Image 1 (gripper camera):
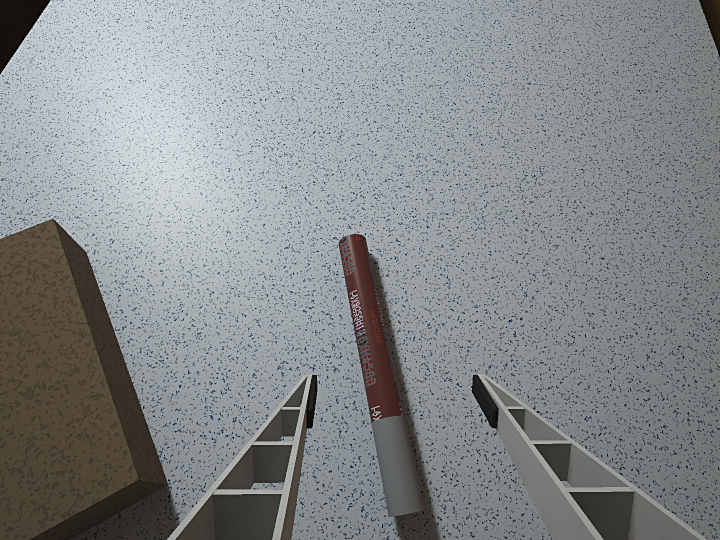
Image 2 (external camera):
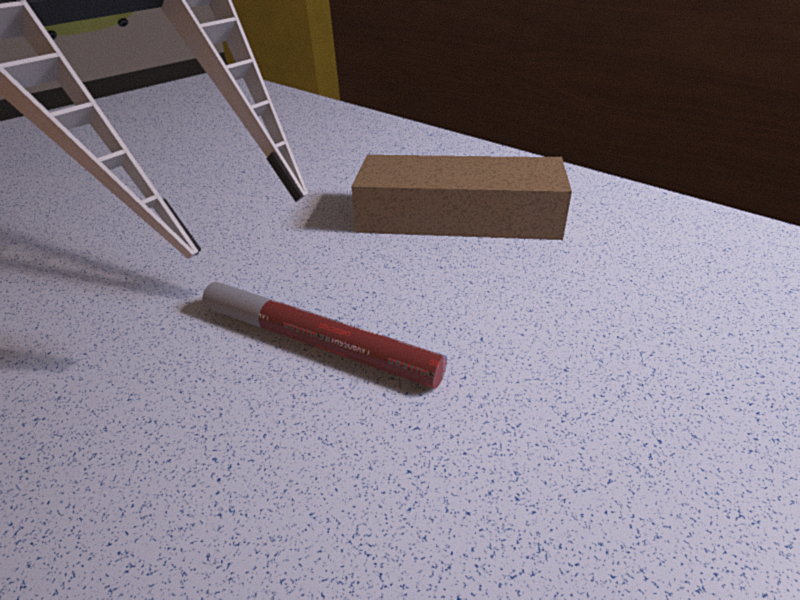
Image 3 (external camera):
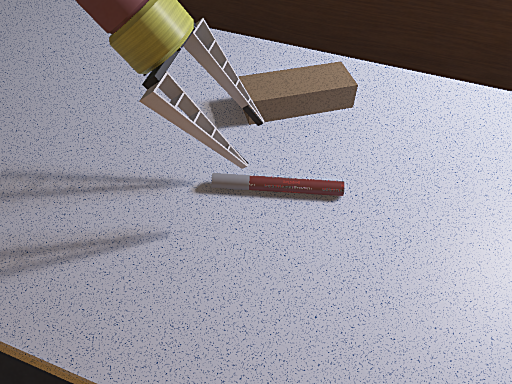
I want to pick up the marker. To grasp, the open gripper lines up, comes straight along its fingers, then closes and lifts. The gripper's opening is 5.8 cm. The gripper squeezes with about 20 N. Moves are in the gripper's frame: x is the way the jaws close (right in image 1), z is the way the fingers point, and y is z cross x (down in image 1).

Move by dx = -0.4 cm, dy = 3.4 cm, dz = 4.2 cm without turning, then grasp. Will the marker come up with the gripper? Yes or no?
Yes
